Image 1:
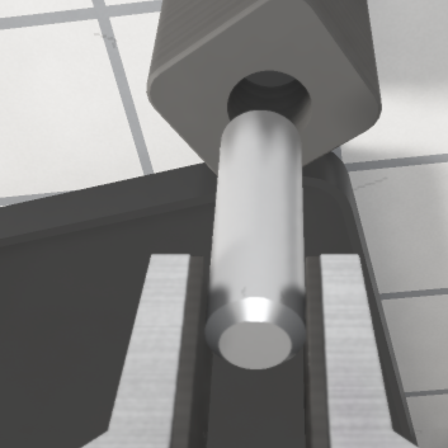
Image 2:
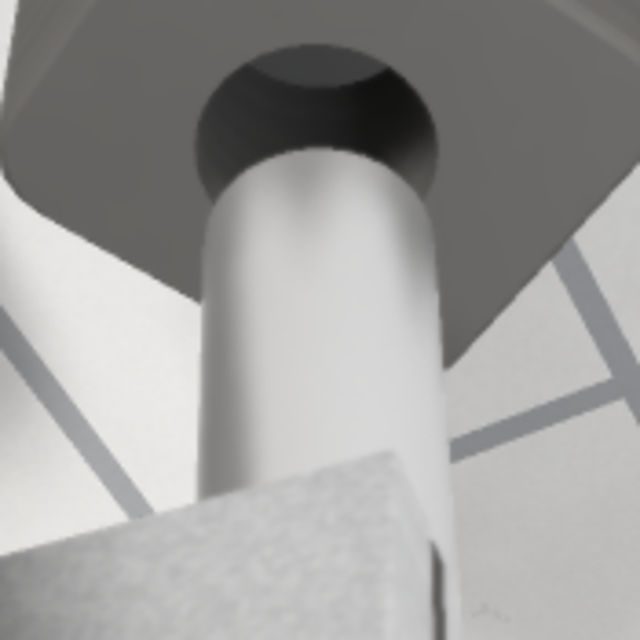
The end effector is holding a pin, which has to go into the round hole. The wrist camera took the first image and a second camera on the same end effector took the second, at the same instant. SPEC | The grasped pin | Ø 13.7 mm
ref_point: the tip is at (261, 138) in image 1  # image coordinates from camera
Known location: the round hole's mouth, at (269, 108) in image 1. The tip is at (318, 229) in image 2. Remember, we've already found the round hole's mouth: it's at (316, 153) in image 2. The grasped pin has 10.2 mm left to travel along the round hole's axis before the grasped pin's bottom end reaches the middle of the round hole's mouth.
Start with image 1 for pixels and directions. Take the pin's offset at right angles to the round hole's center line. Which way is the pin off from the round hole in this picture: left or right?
left
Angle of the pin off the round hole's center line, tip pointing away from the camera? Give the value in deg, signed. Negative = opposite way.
1
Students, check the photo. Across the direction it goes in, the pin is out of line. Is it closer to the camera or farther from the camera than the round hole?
Closer
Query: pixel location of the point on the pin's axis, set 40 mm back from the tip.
(256, 301)
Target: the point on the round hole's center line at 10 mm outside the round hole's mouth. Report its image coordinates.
(269, 141)
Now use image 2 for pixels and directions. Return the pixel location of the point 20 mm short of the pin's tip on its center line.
(323, 445)
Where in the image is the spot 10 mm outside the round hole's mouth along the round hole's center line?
(315, 248)
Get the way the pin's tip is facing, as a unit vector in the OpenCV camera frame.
[-0.03, -0.74, 0.68]
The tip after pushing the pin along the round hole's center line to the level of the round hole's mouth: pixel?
(320, 132)
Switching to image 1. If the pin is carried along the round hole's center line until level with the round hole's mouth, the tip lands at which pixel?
(262, 105)
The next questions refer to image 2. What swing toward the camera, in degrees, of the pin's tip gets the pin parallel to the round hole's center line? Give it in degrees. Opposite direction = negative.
1
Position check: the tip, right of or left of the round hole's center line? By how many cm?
right, 0.02 cm
